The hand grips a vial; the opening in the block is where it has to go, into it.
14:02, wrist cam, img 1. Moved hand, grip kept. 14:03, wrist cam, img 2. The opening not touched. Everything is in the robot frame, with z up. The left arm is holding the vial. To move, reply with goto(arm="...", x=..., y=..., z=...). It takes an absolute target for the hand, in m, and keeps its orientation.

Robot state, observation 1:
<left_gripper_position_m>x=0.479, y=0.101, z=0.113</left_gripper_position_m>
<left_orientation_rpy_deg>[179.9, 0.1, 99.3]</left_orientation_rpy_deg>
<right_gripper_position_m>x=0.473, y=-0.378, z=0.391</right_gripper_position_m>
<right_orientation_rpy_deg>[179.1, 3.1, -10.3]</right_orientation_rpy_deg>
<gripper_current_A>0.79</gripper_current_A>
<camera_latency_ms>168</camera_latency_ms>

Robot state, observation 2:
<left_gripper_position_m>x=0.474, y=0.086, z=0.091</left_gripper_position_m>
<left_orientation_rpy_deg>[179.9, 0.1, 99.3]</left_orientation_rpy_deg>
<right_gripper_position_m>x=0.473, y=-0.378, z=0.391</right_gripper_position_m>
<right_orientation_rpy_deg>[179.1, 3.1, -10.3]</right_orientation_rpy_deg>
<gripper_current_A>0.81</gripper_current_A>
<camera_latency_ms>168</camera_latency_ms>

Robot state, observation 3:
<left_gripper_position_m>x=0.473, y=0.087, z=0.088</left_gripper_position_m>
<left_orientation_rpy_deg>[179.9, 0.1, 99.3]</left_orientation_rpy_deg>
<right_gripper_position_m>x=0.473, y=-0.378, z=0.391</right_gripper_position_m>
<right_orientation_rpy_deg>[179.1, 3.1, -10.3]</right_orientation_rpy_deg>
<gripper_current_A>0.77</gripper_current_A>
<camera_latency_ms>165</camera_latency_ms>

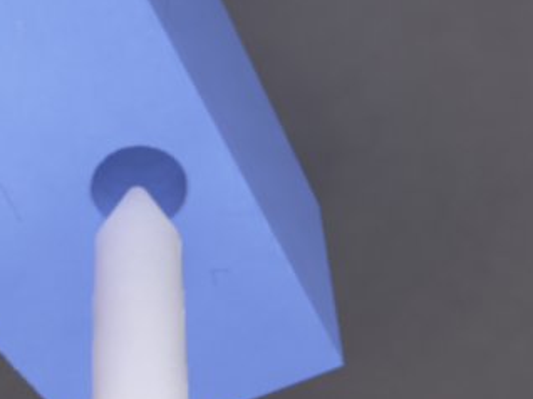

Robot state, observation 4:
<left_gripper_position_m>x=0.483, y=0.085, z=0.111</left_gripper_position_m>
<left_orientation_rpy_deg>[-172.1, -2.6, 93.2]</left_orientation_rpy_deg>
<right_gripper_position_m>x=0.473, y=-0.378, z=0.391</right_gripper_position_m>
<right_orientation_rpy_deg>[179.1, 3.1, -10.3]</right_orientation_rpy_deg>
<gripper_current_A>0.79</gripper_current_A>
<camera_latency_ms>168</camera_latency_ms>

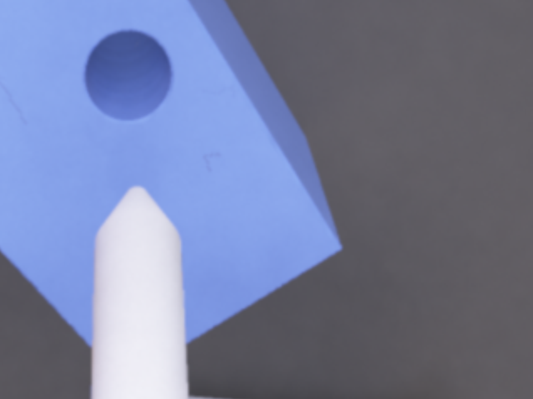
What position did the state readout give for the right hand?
x=0.473, y=-0.378, z=0.391

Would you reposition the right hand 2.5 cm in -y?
goto(arm="right", x=0.473, y=-0.403, z=0.391)
